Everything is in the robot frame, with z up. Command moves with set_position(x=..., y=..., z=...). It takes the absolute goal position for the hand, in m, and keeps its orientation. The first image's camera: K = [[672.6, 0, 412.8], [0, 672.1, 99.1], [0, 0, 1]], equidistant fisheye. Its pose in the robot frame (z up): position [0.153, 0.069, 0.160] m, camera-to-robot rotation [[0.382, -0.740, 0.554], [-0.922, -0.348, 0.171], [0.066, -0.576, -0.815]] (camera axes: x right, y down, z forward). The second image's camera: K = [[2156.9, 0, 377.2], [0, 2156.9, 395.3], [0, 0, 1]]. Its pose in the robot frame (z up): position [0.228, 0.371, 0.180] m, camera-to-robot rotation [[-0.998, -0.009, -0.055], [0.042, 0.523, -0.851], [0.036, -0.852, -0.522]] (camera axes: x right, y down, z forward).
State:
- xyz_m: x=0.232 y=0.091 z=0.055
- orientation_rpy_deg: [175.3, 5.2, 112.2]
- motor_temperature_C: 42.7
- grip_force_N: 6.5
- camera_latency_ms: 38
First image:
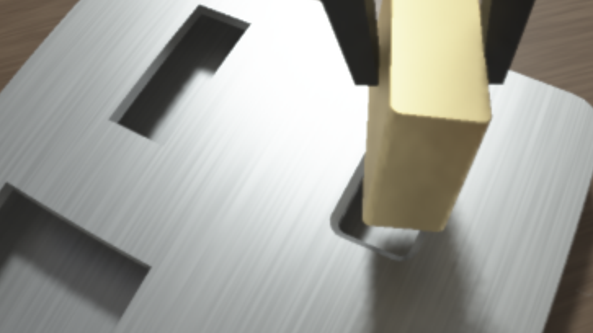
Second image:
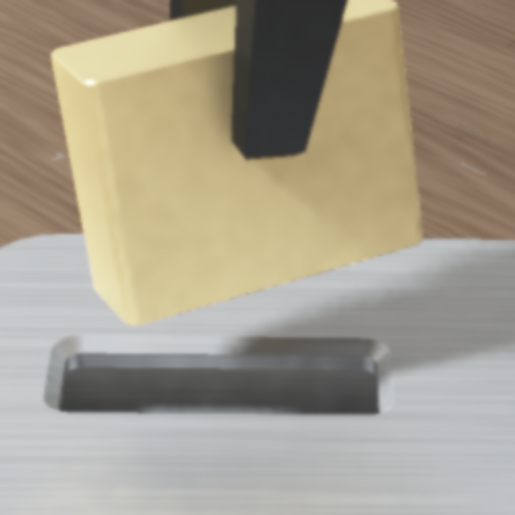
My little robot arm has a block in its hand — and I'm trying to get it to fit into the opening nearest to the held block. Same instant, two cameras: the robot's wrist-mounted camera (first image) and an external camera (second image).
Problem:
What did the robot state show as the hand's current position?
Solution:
x=0.232 y=0.091 z=0.055
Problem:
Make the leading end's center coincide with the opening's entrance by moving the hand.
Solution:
set_position(x=0.238, y=0.091, z=0.036)
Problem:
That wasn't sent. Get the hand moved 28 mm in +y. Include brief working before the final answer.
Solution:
Now at x=0.232 y=0.091 z=0.055
Move by x=0.000 y=0.028 z=0.000
x: 0.232 + 0.000 = 0.232
y: 0.091 + 0.028 = 0.119
z: 0.055 + 0.000 = 0.055
Final answer: set_position(x=0.232, y=0.119, z=0.055)
